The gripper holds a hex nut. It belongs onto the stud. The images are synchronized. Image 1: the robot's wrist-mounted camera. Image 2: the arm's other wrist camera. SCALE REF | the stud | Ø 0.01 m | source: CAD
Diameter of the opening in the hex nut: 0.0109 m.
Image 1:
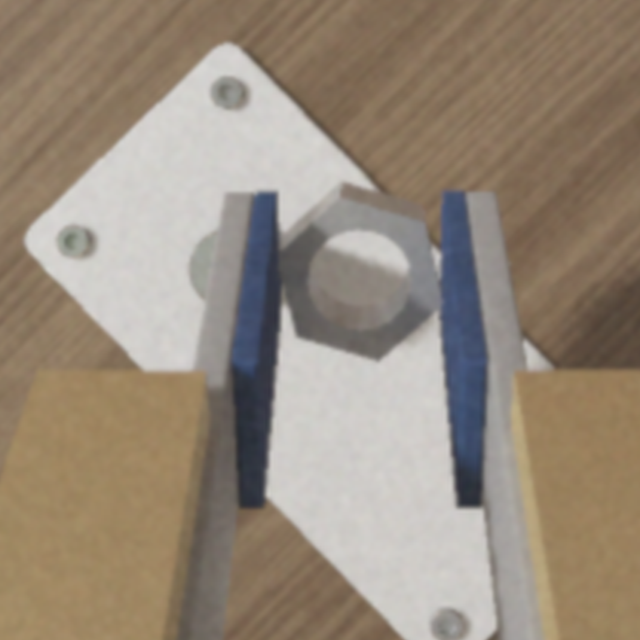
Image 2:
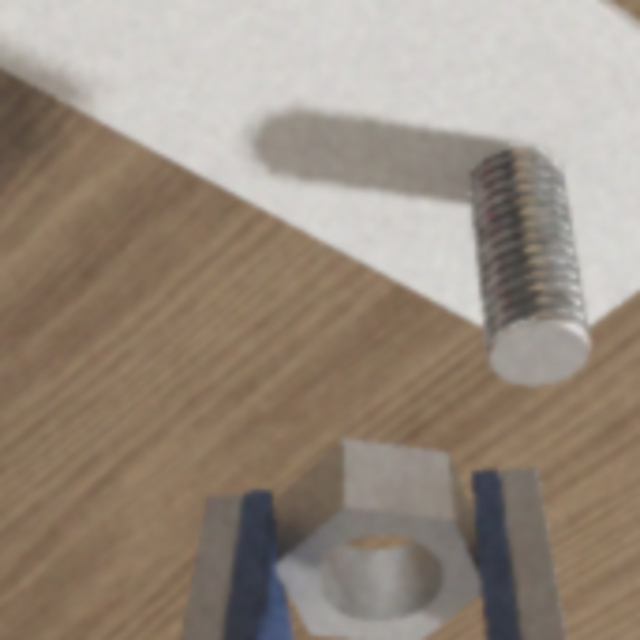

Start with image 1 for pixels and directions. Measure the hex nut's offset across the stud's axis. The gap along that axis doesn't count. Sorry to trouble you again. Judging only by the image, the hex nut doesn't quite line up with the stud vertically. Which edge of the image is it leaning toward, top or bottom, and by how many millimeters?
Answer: Top, 2.3 mm

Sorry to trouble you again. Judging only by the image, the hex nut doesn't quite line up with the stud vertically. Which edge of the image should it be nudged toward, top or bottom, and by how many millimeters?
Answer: Bottom, 2.3 mm

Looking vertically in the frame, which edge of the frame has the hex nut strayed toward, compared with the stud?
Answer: The top edge

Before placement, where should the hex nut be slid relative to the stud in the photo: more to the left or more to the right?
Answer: It should be slid more to the left.

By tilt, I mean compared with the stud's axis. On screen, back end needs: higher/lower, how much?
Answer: Higher, 11°

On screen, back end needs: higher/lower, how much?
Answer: Higher, 11°

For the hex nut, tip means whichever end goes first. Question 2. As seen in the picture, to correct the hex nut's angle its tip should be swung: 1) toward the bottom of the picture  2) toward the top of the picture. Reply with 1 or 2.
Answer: 1
